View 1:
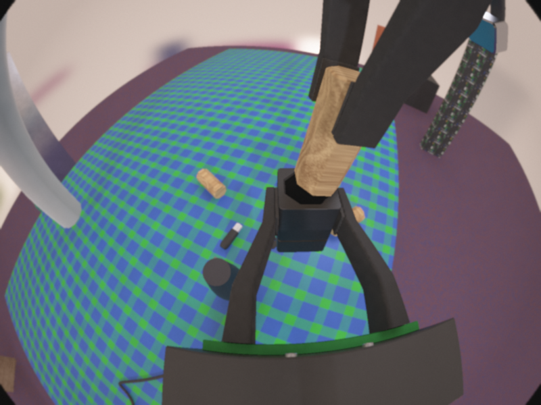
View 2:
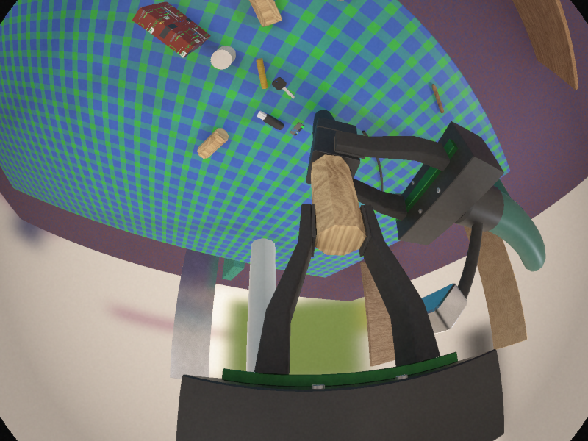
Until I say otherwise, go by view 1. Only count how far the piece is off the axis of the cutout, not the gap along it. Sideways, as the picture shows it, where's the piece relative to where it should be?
Too far right

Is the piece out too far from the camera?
Yes

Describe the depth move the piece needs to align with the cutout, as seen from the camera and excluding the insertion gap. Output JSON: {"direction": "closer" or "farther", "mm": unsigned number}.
{"direction": "closer", "mm": 4.9}

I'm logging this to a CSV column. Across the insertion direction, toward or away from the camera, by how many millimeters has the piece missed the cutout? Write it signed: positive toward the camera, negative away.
-4.9

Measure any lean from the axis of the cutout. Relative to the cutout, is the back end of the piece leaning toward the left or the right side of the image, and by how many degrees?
Toward the right side, 9 degrees

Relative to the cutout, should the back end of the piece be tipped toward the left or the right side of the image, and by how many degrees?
Toward the left side, 9 degrees

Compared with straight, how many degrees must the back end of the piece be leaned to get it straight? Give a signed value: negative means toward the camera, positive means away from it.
+4°
